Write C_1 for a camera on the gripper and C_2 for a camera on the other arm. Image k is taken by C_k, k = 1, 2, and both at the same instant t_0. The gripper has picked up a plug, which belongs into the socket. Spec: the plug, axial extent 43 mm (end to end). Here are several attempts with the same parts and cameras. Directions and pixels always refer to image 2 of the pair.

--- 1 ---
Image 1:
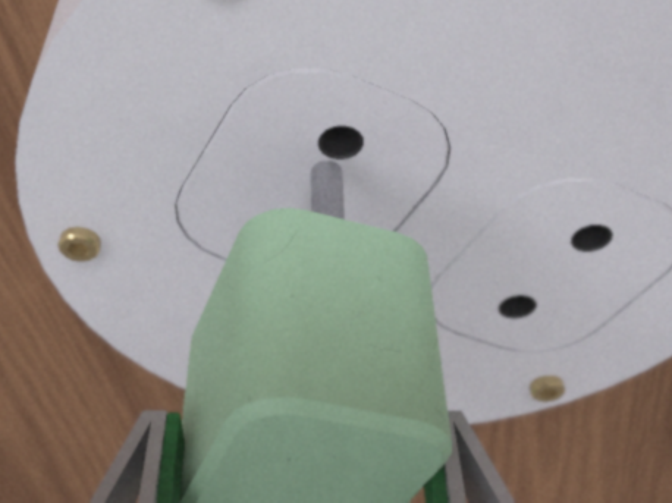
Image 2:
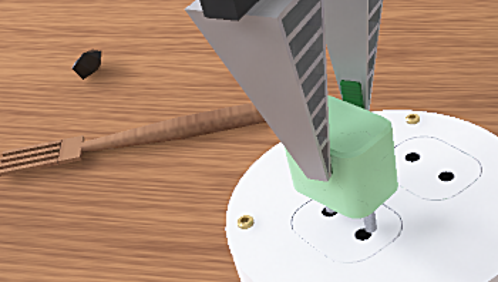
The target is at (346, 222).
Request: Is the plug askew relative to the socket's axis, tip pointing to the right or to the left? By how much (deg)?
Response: 0 degrees
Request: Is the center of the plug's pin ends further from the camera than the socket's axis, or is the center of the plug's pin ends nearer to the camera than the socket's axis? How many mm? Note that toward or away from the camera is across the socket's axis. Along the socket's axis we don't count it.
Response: nearer, 2.0 mm
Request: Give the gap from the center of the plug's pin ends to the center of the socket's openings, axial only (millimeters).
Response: 2.9 mm

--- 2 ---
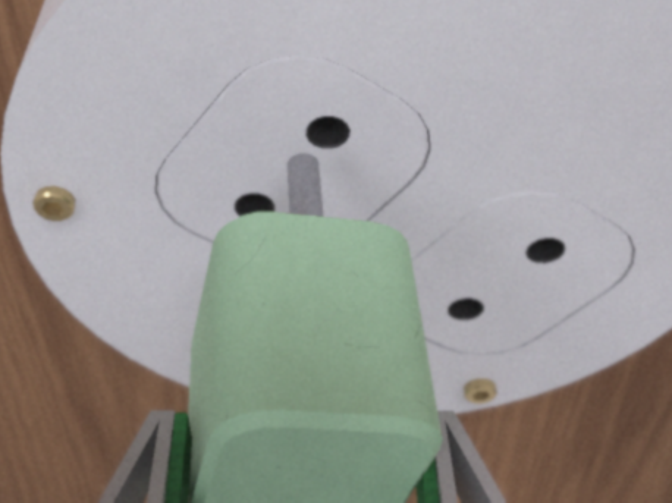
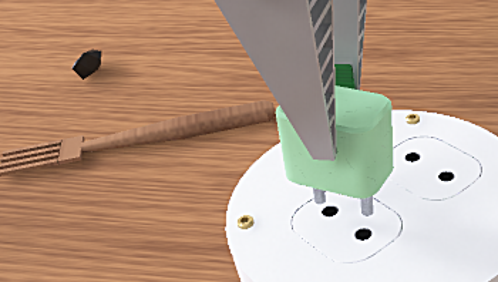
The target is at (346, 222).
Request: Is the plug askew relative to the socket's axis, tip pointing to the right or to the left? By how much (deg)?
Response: left, 3 degrees
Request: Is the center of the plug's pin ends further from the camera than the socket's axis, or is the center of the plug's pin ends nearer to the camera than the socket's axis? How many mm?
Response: 0.0 mm
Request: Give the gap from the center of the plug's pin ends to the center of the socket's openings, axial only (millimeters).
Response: 7.5 mm

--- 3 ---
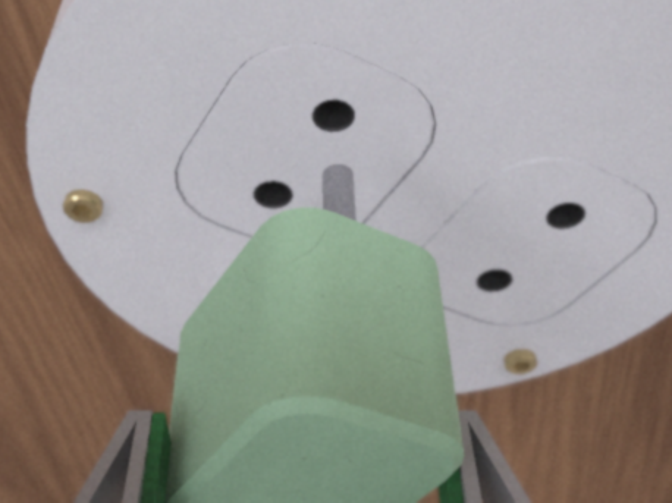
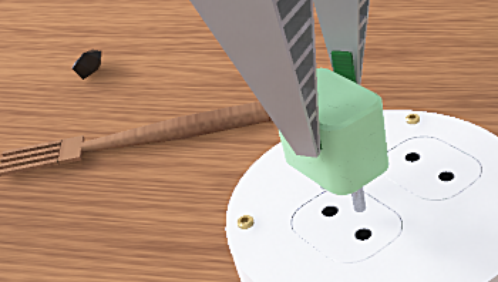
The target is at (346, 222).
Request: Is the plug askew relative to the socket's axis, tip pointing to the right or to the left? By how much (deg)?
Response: 0 degrees
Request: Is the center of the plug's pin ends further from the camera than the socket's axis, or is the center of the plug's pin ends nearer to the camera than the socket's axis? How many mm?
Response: further, 0.2 mm
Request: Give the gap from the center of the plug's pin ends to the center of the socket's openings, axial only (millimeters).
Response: 11.9 mm

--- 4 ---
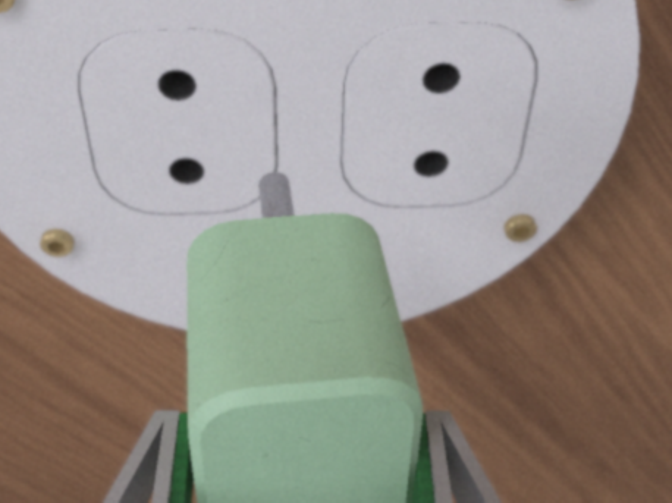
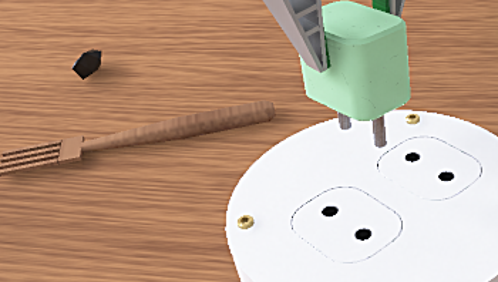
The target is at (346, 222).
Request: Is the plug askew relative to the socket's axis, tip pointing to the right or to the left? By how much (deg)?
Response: left, 1 degree
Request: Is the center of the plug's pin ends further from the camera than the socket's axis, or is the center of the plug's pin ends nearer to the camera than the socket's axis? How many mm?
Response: further, 11.8 mm
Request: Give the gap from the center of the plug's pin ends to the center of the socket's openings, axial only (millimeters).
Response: 28.8 mm

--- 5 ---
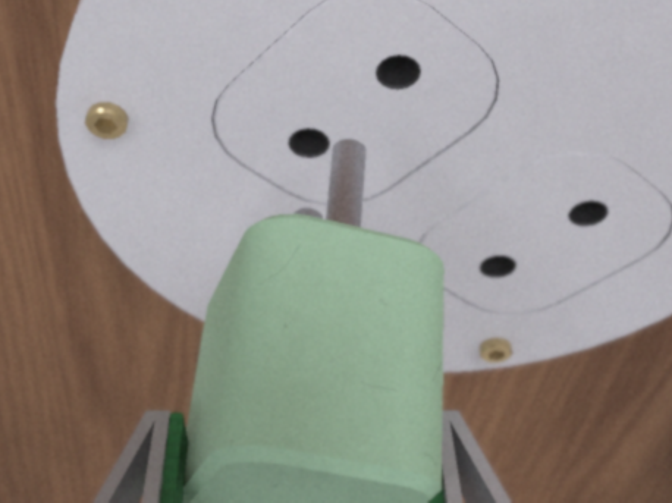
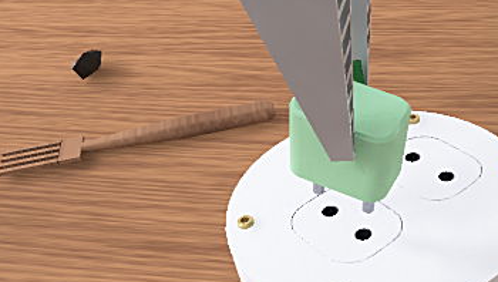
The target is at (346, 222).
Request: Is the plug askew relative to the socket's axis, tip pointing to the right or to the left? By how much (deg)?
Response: left, 10 degrees
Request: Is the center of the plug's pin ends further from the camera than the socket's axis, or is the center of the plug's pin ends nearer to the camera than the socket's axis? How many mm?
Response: nearer, 3.6 mm
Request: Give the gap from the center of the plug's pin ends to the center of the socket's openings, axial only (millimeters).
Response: 13.7 mm

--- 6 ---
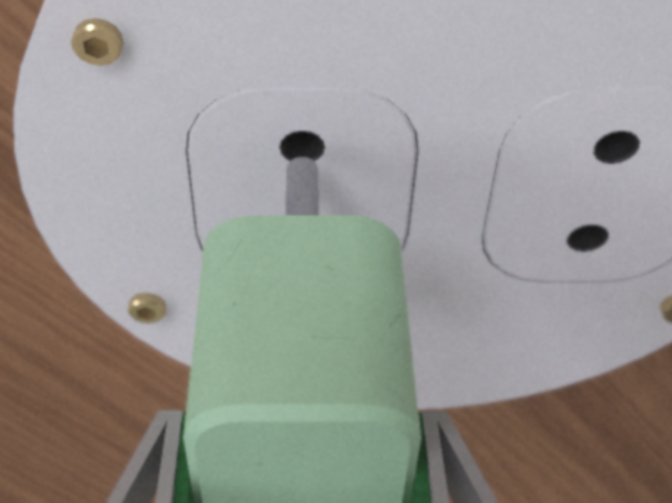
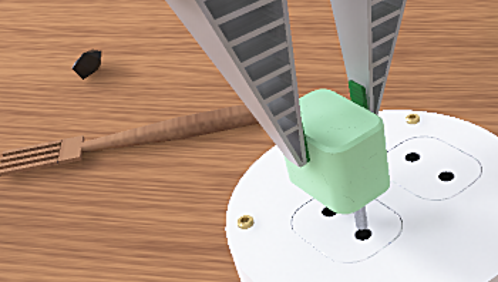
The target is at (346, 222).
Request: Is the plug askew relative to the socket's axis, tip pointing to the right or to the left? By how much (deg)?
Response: 0 degrees
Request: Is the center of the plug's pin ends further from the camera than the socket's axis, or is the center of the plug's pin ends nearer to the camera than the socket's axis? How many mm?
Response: 0.0 mm
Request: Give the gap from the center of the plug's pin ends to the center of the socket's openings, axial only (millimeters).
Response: 3.8 mm
